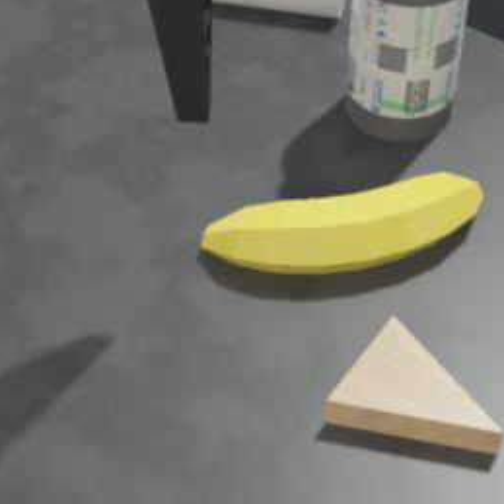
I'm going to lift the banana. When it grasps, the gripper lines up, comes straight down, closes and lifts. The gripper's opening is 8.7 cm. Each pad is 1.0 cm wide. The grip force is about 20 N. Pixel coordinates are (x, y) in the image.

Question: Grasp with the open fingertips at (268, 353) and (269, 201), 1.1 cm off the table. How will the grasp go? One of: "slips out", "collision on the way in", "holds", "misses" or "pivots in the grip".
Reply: holds
